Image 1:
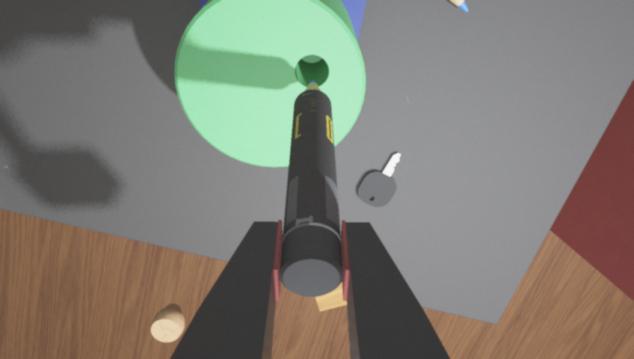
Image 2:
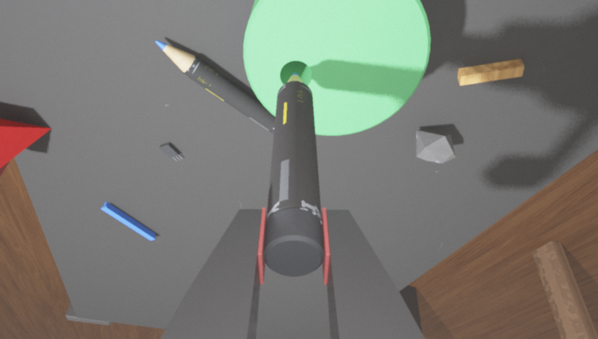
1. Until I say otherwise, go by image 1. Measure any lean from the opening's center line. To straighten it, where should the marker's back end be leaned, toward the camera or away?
It should be leaned toward the camera.

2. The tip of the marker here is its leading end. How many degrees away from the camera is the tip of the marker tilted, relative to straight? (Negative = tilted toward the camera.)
-2°

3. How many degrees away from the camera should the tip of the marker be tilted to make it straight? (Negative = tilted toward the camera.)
2°

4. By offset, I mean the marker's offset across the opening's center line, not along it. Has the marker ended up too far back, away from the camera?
Yes

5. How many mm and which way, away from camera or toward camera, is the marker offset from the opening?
3 mm away from the camera.
